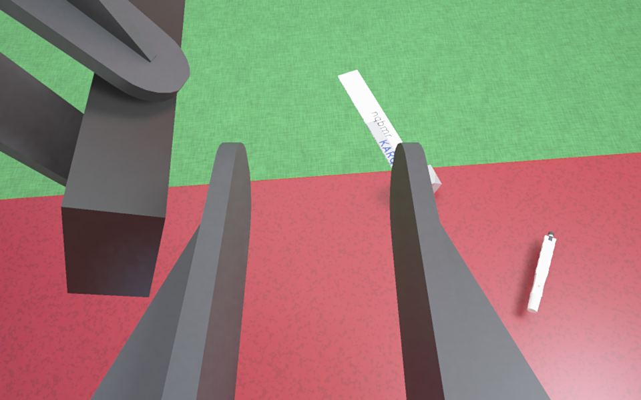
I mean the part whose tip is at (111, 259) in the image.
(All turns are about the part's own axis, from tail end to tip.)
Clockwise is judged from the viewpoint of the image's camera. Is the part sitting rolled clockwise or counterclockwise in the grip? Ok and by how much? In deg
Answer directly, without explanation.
Counterclockwise, 18°
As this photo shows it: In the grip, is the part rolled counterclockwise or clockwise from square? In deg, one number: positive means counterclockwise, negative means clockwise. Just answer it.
18
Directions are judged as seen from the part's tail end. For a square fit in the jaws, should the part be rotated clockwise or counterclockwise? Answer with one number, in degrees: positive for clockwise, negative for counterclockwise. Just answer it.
-18
